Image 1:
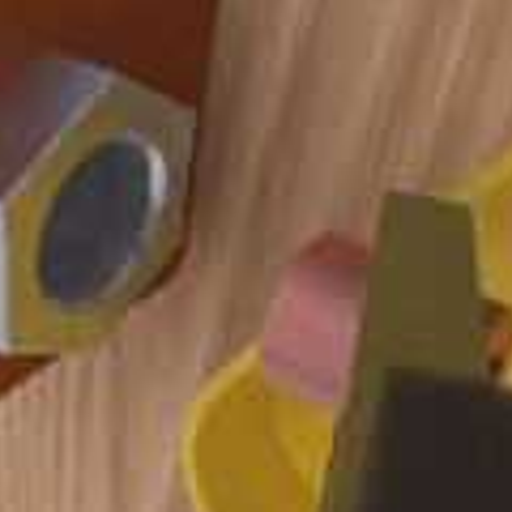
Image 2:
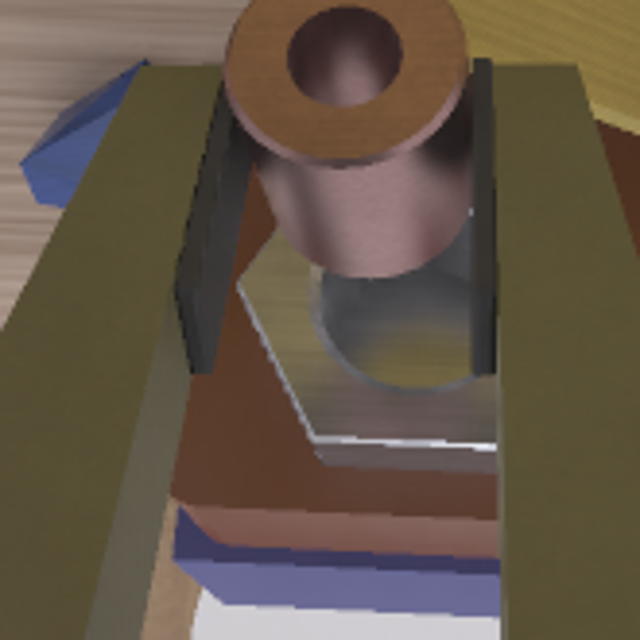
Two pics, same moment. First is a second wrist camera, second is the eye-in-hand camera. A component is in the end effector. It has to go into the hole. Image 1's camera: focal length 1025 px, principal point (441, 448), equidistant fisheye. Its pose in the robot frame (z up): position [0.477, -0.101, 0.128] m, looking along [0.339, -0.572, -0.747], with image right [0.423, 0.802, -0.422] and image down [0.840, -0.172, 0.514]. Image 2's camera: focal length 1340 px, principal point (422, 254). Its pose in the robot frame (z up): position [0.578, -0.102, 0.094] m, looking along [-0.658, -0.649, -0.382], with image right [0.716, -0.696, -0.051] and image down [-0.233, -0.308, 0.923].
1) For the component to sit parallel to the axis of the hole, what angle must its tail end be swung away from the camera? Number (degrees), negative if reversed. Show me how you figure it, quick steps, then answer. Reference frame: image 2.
If it were straight, the component would be seen about 26° from end-on
It's seen about 26° from end-on
Its tail end leans 26 - 26 = 0°
Answer: 0

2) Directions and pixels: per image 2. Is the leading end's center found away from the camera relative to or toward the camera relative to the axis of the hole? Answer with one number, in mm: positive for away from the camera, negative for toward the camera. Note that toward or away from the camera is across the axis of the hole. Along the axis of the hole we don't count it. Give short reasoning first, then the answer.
Image 2: leading end at (372, 183), hole at (418, 289)
Image 1: leading end at (304, 308), hole at (103, 225)
Let g be the gap along the axis, d the offset away from image 2's camera, and s the offset to the right in image 2
s ≈ -3.4 mm
In image 2 it looks 10.0 mm out along the axis: 0.36 g + 0.93 d + 0.03 s = 10.0
In image 1 it looks 24.5 mm out along the axis: 0.83 g + 0.38 d + 0.4 s = 24.5
Solving: g = 31.8 mm, d = -1.5 mm
Answer: -1.5

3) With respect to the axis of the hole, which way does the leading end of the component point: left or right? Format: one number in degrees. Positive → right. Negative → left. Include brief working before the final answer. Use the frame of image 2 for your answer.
Leading end at (372, 183)
20 mm back along its center line: (348, 73)
If it were straight, that would be at (356, 73)
The difference has a component of 8.2 px left
At about 12.85 px/mm, that's 8.2 / 12.85 = 0.6 mm
Its tail end leans asin(0.6 / 20) = 2° that way, so its leading end points right
Answer: 2

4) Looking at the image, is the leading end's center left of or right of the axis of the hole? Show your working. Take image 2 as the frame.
Leading end at (372, 183), hole at (418, 289)
Gap along the axis ≈ 31.6 mm
Pushed straight in, it lands at (389, 303)
Its miss has a component of 30.4 px left
Scale that way ≈ 8.8 px/mm
Offset = 30.4 / 8.8 = 3.5 mm
Answer: left

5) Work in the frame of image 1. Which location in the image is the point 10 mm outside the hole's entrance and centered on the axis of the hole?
(163, 254)

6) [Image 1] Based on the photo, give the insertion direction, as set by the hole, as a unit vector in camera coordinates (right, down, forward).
[-0.88, -0.44, 0.19]

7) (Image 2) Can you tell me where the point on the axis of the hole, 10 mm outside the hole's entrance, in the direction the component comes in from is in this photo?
(415, 255)

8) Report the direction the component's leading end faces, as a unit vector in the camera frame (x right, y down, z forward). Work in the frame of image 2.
[0.06, 0.38, 0.92]

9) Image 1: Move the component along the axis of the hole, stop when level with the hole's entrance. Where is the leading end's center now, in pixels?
(95, 209)

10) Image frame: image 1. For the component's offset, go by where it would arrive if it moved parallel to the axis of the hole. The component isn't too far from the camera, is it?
No, it isn't.

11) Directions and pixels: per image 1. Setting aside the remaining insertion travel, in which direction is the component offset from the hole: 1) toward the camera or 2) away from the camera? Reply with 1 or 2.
1

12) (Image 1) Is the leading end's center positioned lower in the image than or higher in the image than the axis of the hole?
higher
